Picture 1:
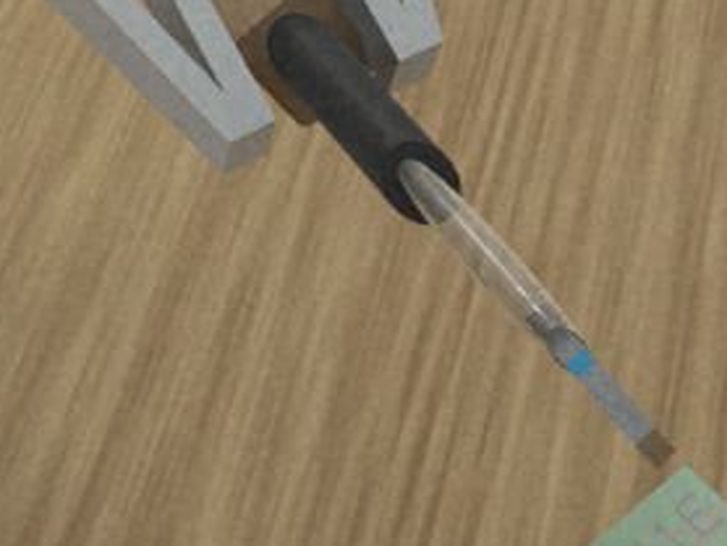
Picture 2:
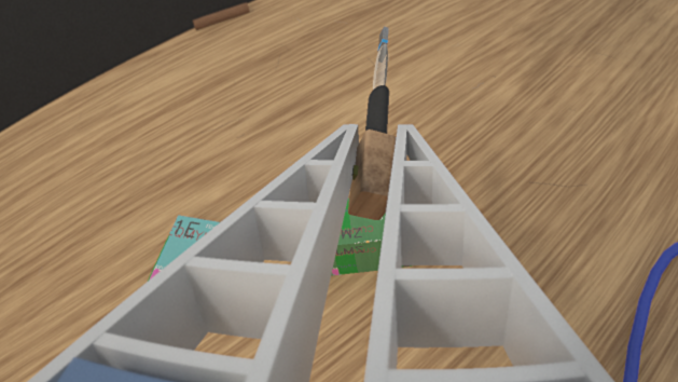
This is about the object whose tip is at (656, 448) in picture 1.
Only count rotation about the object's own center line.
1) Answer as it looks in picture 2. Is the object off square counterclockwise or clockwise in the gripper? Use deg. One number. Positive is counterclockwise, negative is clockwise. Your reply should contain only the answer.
-22.9

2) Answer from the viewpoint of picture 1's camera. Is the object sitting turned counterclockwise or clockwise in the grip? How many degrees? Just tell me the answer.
22.9° counterclockwise

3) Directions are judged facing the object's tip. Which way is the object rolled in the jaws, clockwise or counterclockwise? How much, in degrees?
22.9° counterclockwise

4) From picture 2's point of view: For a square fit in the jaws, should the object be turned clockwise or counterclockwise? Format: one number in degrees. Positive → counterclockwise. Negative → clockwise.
22.9
